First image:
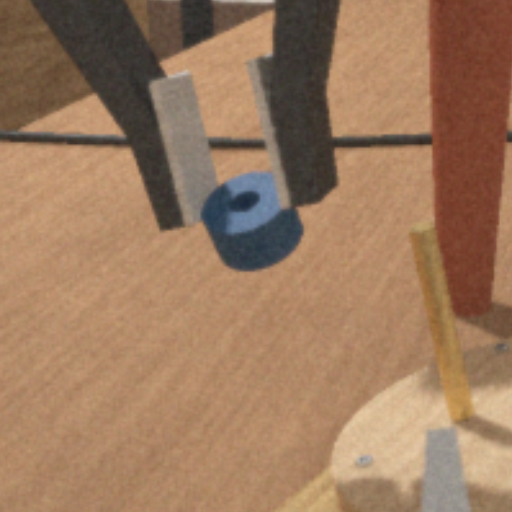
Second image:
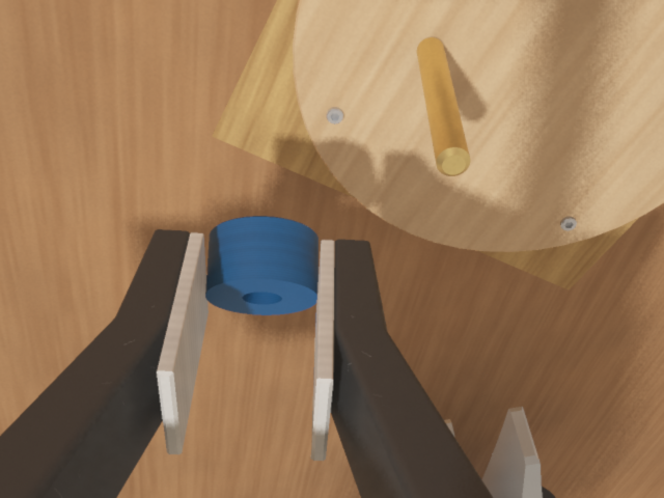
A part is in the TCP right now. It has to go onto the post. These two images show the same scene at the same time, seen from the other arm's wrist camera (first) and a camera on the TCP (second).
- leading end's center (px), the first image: (261, 240)
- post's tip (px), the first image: (420, 224)
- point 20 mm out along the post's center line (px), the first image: (401, 137)
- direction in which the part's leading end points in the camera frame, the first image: [0.25, 0.76, 0.60]
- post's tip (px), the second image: (453, 165)
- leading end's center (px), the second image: (264, 237)
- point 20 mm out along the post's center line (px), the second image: (468, 236)
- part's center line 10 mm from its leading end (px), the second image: (262, 291)
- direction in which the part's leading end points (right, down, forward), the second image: [0.00, -0.93, 0.37]
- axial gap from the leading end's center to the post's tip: 5.6 mm
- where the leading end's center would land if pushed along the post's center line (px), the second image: (266, 219)
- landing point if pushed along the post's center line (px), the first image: (267, 264)
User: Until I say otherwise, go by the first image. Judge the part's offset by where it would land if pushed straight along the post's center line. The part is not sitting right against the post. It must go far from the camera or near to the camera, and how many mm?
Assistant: Far from the camera, by 4.4 mm.
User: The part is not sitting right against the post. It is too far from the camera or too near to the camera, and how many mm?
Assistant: Too near to the camera, by 4.4 mm.
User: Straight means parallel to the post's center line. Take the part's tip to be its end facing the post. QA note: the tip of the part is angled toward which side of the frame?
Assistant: Right
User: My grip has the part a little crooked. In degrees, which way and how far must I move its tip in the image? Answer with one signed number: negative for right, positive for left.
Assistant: 5°
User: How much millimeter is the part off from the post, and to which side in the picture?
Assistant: 35.0 mm to the left
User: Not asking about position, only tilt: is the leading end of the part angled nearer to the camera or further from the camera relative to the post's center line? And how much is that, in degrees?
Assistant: further, 28°
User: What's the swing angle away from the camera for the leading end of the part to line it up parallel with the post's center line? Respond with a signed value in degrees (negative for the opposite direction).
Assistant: -28
